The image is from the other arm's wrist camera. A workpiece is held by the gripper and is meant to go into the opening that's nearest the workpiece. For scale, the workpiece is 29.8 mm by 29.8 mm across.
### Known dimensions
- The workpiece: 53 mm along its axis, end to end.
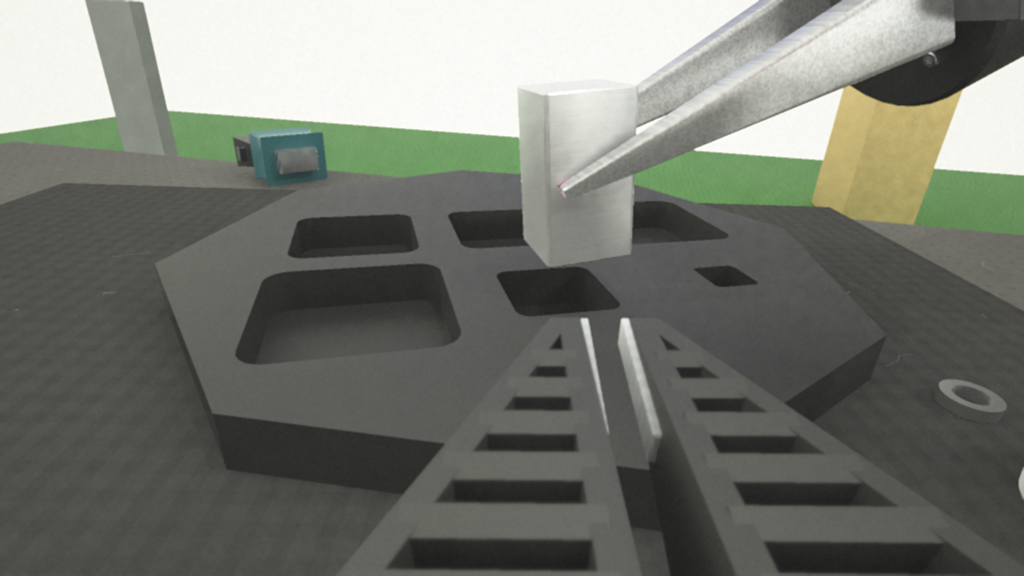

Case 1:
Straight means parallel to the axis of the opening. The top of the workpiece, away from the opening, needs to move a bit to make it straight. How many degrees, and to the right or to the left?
5° to the right
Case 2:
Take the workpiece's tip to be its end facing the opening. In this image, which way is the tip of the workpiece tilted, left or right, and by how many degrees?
Right, 5 degrees
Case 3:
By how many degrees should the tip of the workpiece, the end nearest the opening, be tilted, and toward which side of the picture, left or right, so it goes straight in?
5° to the left
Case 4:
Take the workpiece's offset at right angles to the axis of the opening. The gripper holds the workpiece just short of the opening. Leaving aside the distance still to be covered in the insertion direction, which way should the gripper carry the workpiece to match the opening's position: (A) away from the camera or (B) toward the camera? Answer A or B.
B
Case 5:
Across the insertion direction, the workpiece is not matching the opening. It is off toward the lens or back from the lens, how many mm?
Back from the lens, 8.8 mm.
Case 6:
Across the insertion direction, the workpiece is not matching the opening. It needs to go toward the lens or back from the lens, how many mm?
Toward the lens, 8.8 mm.
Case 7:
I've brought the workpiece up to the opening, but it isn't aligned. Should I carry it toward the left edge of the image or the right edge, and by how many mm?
The left edge, 5.5 mm
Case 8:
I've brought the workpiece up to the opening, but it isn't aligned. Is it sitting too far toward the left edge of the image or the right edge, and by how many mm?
The right edge, 5.5 mm
